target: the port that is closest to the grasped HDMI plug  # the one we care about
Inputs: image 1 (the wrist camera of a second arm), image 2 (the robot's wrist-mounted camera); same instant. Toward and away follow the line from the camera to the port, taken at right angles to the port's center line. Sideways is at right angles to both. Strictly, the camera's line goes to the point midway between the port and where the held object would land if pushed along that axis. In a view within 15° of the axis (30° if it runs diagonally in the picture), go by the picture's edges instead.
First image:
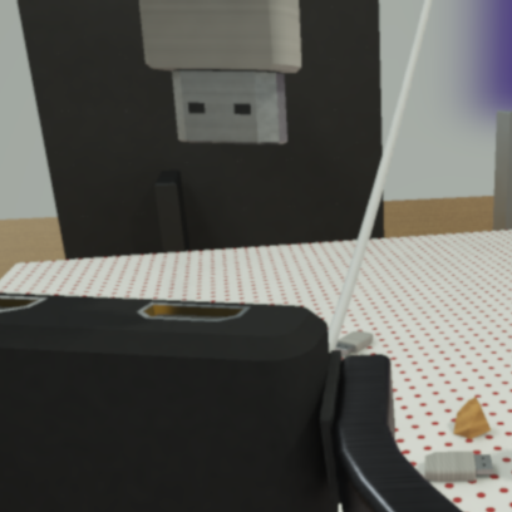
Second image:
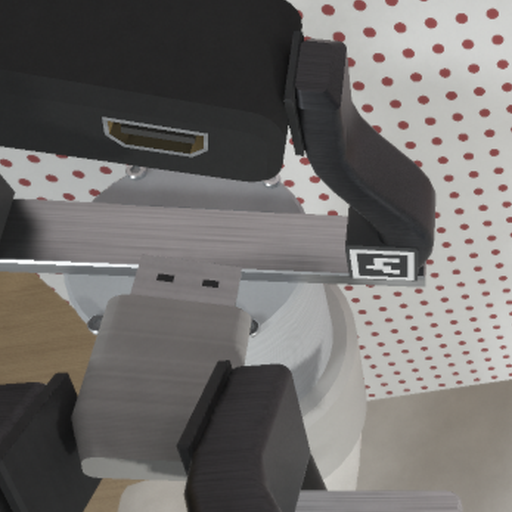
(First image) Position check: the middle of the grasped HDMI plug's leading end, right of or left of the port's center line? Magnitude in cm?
0.78 cm right
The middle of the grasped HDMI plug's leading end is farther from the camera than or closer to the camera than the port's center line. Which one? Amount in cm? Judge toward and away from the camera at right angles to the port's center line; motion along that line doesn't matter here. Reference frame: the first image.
0.56 cm closer
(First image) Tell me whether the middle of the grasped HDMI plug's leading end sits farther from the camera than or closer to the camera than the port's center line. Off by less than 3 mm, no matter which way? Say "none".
closer
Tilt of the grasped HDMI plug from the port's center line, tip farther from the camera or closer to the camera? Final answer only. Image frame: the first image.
closer
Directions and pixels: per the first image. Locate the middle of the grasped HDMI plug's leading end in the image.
(230, 142)
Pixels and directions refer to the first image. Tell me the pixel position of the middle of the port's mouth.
(191, 312)
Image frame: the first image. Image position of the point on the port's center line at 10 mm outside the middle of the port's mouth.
(182, 247)
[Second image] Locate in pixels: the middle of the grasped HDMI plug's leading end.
(192, 269)
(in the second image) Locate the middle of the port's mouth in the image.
(157, 138)
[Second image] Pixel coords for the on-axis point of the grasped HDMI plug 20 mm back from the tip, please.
(167, 376)
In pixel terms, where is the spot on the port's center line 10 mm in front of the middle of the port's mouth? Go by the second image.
(144, 182)
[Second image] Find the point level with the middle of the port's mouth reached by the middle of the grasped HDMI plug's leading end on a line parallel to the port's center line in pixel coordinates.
(218, 154)
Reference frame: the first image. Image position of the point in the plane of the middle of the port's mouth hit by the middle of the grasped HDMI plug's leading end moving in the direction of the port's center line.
(248, 319)
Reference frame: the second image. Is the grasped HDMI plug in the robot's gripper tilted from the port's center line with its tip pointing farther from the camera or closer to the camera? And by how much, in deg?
4.0° farther
